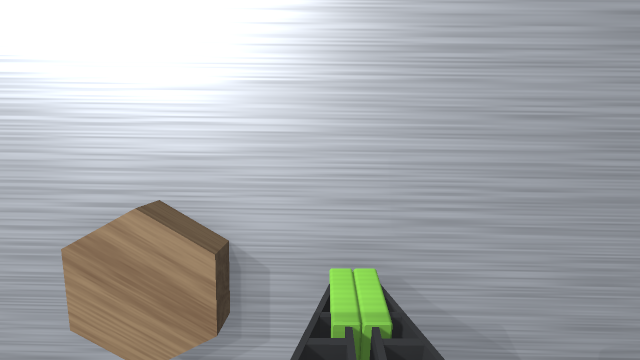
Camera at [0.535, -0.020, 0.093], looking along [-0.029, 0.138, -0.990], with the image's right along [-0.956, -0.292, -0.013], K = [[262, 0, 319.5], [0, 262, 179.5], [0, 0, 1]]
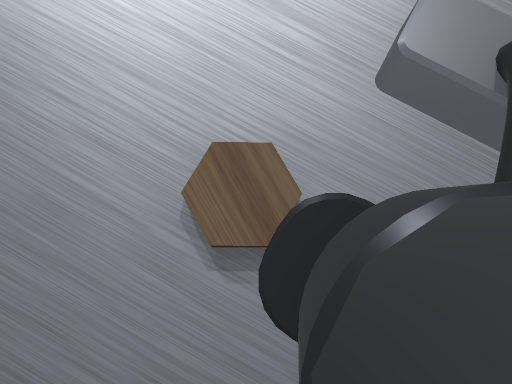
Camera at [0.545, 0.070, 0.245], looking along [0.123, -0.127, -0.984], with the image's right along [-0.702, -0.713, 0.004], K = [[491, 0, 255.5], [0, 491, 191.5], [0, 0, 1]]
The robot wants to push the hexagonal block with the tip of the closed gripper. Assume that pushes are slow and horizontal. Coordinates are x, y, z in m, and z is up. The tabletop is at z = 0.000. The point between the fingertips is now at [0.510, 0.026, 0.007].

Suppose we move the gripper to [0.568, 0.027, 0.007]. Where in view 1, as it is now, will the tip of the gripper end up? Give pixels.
[190, 246]

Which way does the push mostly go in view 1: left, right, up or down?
left

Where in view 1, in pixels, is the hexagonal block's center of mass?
[152, 283]

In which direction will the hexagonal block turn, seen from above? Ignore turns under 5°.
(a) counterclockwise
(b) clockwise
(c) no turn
a
